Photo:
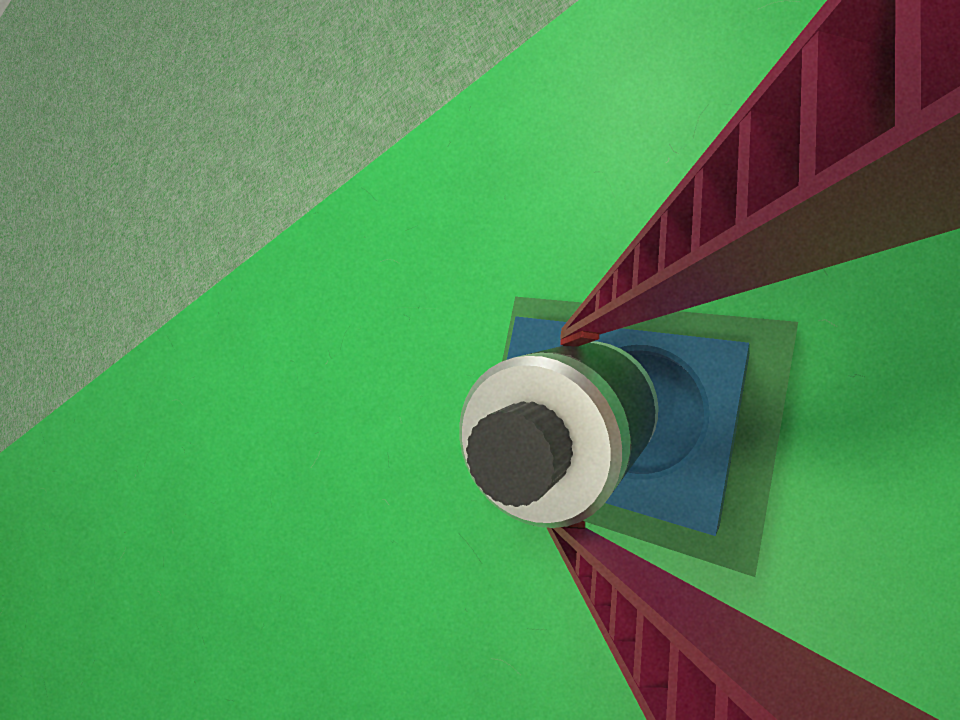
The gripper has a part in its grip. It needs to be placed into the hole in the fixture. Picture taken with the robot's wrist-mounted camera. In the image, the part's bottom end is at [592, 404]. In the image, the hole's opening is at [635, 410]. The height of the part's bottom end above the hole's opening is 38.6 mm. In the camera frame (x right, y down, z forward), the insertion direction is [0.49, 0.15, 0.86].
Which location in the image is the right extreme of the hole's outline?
[703, 408]
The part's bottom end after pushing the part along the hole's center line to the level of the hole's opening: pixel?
[620, 411]
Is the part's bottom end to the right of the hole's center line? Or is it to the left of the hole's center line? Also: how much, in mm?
Left, 6 mm
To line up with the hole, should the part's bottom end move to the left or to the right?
Right
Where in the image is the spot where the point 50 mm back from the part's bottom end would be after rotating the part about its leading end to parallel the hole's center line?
[531, 389]
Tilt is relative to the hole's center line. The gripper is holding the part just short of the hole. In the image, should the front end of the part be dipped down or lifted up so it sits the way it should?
down
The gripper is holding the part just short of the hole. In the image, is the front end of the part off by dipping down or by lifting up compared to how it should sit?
up
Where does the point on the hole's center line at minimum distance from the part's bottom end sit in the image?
[609, 403]
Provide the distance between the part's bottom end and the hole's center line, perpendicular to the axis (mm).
6 mm
